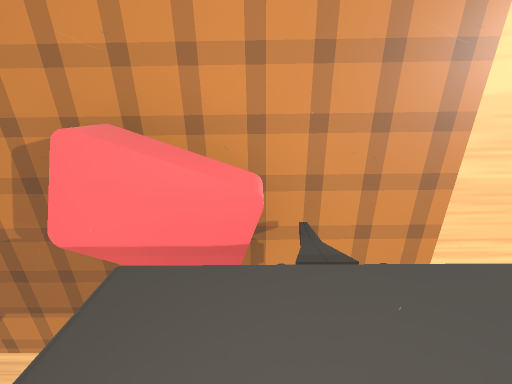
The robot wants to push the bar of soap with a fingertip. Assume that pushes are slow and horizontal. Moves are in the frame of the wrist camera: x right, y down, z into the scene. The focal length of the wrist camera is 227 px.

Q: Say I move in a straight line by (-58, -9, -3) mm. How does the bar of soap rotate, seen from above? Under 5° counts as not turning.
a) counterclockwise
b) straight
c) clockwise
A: b

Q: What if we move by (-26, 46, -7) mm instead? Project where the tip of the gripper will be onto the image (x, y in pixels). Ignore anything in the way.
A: (256, 314)
